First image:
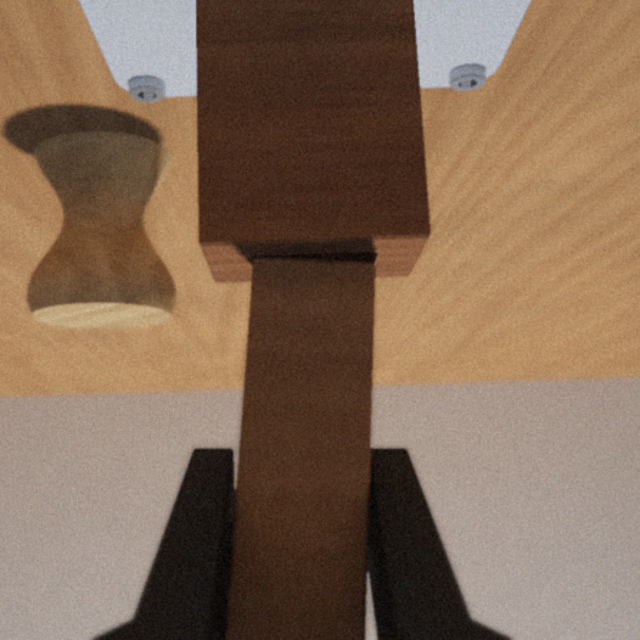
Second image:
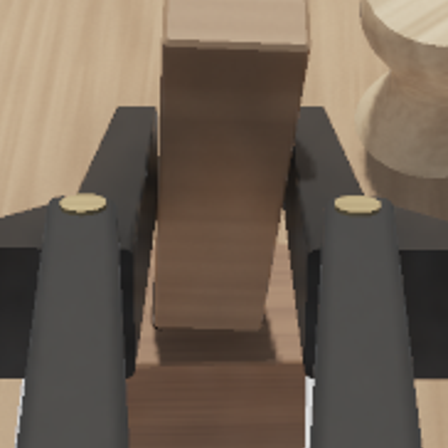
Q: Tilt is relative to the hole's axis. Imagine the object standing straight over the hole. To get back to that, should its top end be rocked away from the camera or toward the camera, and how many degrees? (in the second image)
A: Away from the camera, 6 degrees.
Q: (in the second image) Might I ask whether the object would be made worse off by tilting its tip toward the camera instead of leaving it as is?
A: No
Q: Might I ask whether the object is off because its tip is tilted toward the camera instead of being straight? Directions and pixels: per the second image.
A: No
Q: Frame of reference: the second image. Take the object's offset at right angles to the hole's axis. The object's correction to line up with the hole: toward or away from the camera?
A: Away
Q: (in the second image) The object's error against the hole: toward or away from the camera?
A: Toward
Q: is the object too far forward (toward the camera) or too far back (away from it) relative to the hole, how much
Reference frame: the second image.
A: too far forward, 1.2 mm
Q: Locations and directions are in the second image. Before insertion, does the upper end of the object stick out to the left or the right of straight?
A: right
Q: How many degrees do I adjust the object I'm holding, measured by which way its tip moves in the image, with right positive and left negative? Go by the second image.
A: 5°
